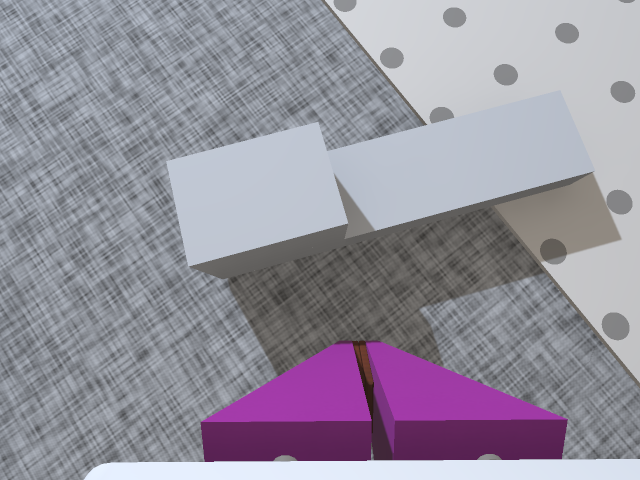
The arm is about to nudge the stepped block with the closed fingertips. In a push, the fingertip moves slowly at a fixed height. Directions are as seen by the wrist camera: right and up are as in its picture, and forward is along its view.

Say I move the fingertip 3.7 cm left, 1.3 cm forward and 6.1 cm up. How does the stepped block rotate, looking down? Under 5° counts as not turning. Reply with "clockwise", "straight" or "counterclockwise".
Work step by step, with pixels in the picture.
The push goes from (358, 362) to (247, 172).
In the picture, it goes mostly up.
The center of mass is at (350, 191).
The push's line passes left of the center of mass.
Pushing up, left of the center of mass, turns it clockwise.
Answer: clockwise
